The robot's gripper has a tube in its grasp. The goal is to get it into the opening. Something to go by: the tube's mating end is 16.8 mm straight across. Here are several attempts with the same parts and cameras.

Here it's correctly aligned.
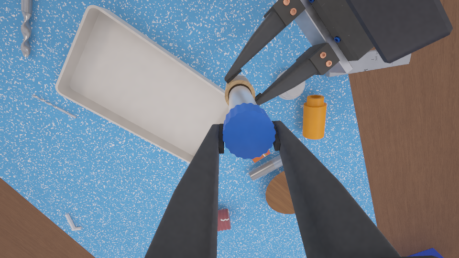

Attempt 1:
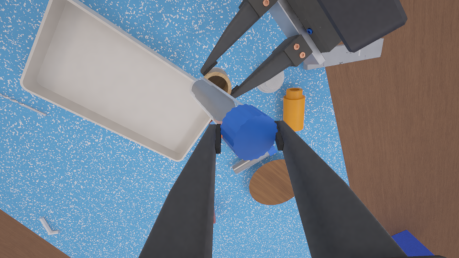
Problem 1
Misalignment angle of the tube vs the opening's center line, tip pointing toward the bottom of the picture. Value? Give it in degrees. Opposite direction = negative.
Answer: -6

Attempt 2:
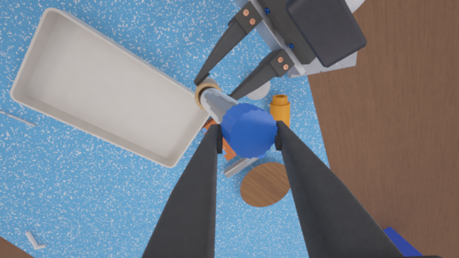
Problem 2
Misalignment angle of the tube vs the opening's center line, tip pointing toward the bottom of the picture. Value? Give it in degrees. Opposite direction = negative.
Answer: 1

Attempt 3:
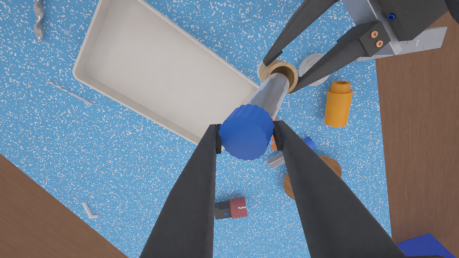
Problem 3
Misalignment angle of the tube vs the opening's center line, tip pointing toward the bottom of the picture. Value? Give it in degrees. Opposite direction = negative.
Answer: -6

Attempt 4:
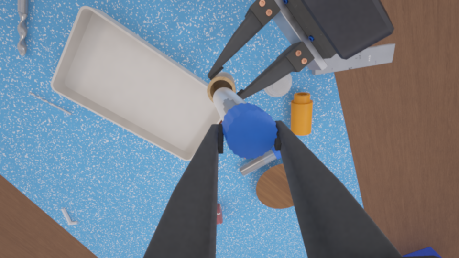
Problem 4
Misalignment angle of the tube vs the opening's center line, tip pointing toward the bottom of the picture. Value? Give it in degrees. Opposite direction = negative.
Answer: 1

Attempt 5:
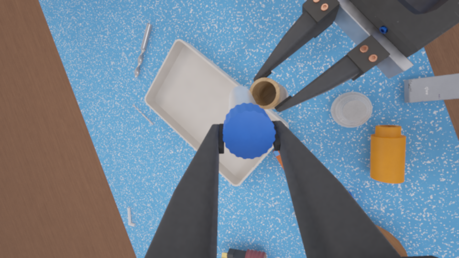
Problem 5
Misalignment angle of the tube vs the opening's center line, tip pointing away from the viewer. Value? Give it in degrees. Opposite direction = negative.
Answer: 27

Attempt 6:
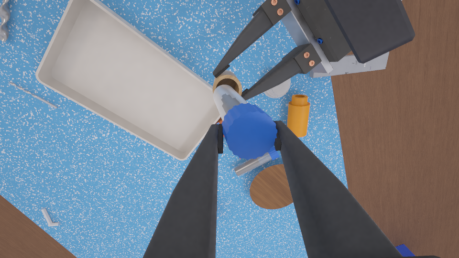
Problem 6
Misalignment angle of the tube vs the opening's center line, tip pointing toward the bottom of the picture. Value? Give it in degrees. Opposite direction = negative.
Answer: -1

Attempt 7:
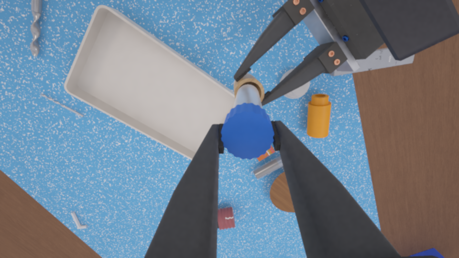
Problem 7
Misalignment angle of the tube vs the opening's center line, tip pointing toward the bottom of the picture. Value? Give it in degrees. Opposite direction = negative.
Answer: -1
